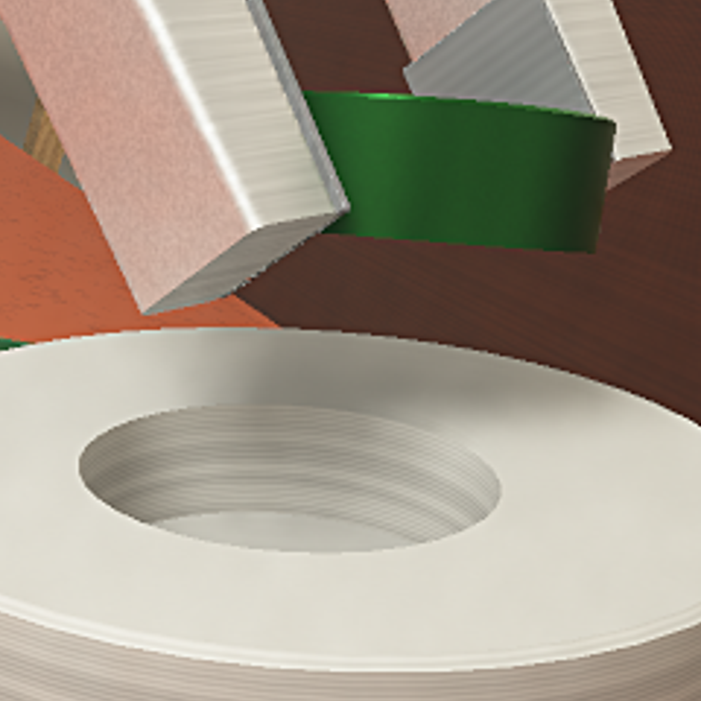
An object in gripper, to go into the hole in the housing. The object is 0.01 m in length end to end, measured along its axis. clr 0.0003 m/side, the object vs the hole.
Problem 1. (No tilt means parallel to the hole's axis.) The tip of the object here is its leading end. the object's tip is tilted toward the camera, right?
yes
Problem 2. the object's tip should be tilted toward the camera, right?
no
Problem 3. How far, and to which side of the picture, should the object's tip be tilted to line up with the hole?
2° to the right
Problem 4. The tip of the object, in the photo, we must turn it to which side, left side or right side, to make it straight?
right
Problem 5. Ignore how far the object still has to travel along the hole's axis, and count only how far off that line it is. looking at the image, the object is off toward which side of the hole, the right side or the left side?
the right side
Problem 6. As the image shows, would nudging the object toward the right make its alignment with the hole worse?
Yes
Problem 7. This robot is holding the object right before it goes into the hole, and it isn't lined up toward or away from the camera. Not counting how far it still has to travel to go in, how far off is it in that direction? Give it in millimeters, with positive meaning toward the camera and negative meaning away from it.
-18 mm
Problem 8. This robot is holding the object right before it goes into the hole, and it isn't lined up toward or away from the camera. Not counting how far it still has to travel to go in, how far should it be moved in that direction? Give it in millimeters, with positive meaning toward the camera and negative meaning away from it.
+18 mm
